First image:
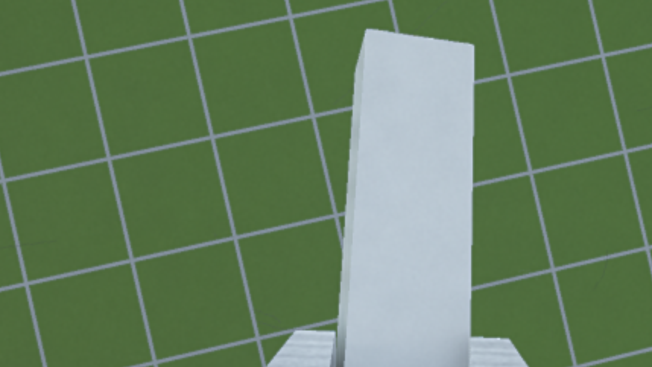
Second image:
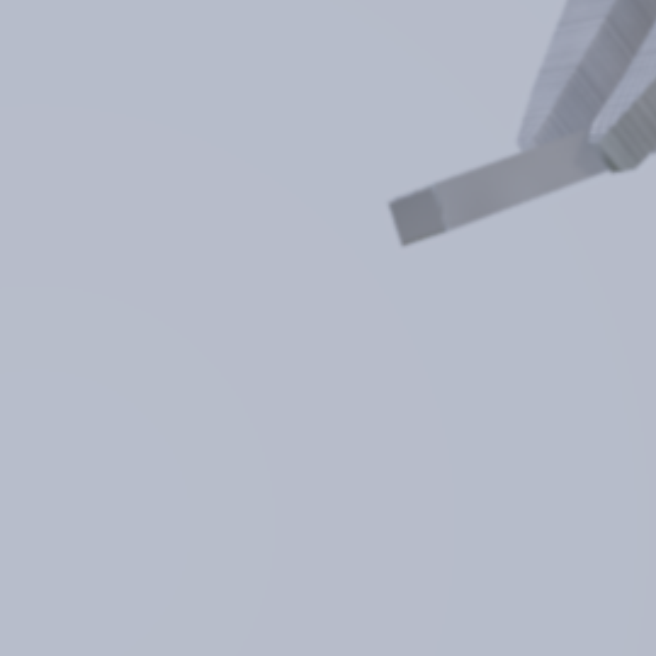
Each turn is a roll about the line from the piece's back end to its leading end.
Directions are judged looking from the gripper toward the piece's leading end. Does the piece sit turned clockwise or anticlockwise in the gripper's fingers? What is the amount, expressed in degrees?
Clockwise, 10.1 degrees
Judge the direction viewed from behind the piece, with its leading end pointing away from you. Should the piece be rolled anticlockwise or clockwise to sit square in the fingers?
Anticlockwise
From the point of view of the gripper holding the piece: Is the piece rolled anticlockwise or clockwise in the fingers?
Clockwise
